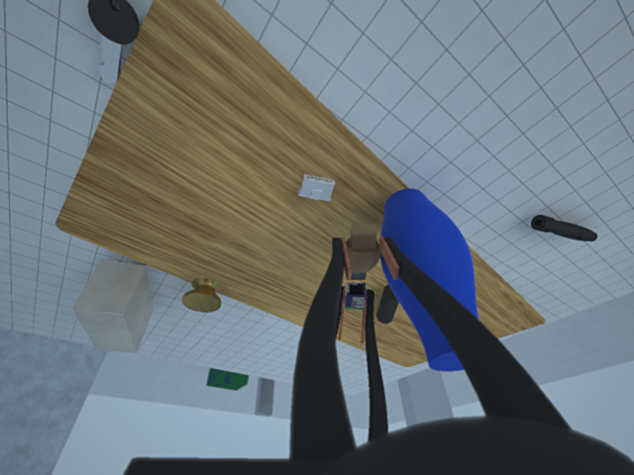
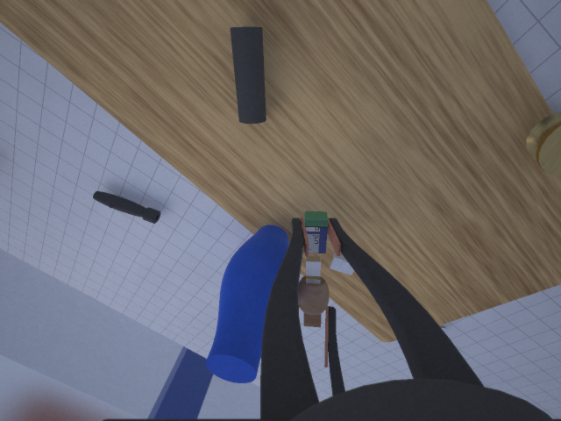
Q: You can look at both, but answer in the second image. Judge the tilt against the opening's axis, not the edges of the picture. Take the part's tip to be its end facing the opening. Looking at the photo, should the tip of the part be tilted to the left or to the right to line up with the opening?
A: To the right.
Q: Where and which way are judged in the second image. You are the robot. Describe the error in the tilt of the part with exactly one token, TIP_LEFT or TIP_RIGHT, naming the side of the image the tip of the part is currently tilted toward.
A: TIP_LEFT
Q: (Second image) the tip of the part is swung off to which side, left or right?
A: left
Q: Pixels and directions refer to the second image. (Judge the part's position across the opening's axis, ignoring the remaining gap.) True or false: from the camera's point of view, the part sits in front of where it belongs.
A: False
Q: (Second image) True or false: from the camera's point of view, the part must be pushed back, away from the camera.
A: False
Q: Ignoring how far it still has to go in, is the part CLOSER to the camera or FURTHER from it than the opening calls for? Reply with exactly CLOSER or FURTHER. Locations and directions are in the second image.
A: FURTHER
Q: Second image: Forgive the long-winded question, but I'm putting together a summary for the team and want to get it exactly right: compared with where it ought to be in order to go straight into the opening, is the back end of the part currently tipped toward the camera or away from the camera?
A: Toward
